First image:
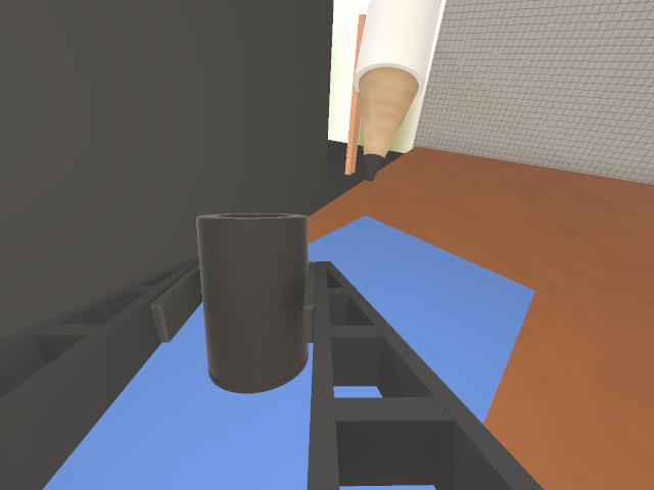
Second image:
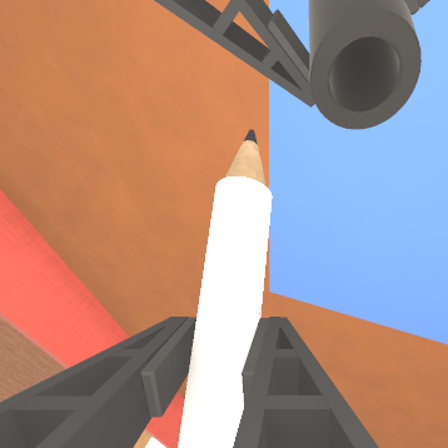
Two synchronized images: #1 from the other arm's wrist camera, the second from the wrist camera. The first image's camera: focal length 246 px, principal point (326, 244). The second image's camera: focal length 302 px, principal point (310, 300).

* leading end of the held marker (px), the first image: (369, 180)
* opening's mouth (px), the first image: (255, 215)
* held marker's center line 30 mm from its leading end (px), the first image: (397, 37)
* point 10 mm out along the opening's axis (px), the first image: (253, 178)
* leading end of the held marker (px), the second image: (251, 131)
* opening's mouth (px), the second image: (364, 79)
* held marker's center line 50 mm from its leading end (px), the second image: (231, 304)
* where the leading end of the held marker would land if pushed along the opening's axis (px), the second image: (253, 111)
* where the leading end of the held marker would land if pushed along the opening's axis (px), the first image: (368, 219)

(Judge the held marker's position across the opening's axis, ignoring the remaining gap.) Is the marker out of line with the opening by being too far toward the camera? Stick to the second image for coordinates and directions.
No

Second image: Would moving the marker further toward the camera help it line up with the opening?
Yes

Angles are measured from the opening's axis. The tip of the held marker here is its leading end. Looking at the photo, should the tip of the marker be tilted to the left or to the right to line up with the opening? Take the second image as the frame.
To the left.

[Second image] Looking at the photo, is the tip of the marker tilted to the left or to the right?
To the right.

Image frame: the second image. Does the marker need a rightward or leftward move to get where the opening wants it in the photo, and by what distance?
Rightward, 31.0 mm

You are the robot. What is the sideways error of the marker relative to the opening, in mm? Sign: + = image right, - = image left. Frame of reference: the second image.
-31.0 mm

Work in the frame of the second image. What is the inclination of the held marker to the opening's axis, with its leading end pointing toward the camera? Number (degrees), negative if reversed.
11
